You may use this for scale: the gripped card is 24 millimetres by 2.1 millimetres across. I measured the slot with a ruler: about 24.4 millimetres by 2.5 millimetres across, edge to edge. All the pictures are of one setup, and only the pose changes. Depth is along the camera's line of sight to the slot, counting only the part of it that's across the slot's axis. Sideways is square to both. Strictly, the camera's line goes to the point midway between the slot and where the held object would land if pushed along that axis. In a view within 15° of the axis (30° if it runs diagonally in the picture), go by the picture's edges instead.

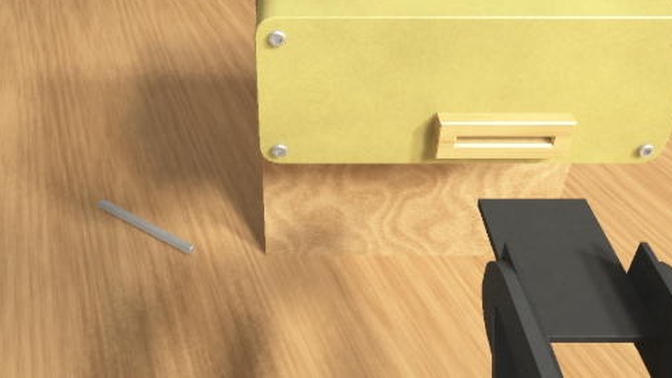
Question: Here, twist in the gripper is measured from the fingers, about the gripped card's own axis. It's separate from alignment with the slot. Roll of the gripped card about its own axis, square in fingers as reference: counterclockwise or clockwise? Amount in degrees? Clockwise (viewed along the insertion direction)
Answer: 0°
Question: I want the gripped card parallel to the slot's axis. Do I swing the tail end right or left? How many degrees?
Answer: 0°
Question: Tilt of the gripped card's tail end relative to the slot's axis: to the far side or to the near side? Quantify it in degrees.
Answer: 0°
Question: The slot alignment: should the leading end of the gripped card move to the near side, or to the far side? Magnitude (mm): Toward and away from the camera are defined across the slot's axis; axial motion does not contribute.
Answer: 0.0 mm
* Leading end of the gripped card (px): (530, 200)
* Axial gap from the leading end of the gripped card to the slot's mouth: 19.4 mm

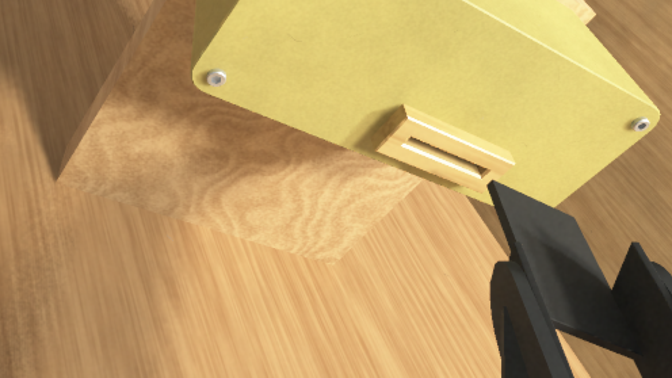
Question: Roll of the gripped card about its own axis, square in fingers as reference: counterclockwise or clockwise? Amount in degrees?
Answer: Clockwise, 30°
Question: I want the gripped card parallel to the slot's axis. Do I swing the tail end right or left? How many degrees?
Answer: Right, 3°
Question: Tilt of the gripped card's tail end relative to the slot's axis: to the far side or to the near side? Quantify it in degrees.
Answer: Near side, 6°
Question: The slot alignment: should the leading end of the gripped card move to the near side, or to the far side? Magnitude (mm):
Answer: Near side, 11.2 mm
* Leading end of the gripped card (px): (530, 200)
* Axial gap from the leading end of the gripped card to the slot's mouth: 10.3 mm

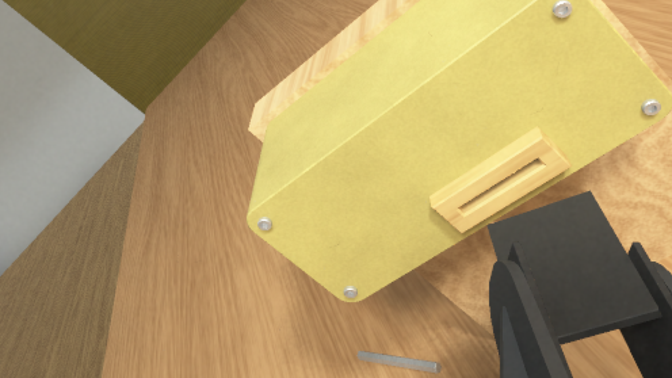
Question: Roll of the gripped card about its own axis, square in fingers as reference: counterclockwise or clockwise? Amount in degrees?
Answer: Counterclockwise, 28°
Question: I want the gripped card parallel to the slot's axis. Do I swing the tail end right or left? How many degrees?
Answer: Left, 1°
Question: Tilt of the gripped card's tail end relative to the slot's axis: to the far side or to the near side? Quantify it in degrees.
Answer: Near side, 4°
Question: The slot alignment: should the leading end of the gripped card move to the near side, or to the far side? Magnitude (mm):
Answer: Far side, 3.1 mm
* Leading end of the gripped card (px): (538, 210)
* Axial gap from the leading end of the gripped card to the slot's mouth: 13.2 mm

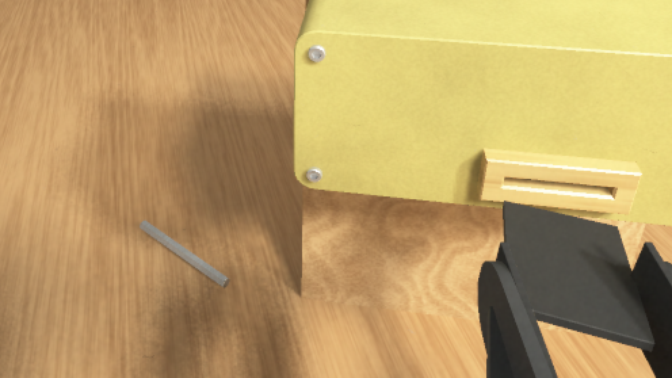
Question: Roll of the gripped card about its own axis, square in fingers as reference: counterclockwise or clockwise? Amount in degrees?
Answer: Clockwise, 4°
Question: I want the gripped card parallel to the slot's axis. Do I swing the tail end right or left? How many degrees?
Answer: Right, 6°
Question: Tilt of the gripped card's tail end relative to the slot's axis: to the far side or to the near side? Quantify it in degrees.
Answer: Near side, 9°
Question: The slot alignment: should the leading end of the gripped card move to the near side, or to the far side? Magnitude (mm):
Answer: Near side, 3.0 mm
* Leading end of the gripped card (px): (558, 216)
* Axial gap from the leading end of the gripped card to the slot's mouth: 5.4 mm

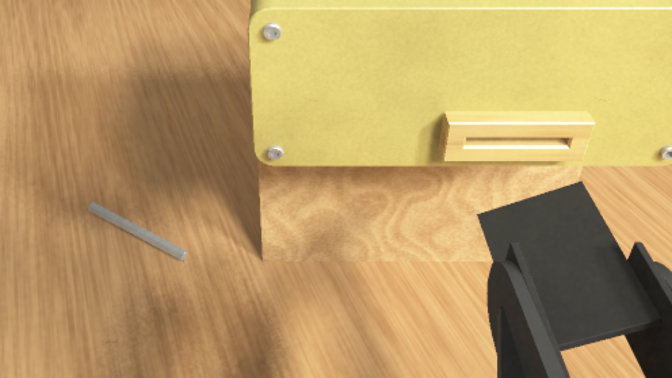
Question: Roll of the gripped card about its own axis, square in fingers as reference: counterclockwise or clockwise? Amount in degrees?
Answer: Counterclockwise, 26°
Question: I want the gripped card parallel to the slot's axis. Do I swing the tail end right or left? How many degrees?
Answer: Left, 1°
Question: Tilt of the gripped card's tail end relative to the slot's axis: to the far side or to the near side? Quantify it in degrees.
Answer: Far side, 1°
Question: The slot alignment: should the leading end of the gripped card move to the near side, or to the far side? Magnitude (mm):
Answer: Near side, 6.2 mm
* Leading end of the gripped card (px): (529, 200)
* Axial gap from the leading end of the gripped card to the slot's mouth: 11.1 mm
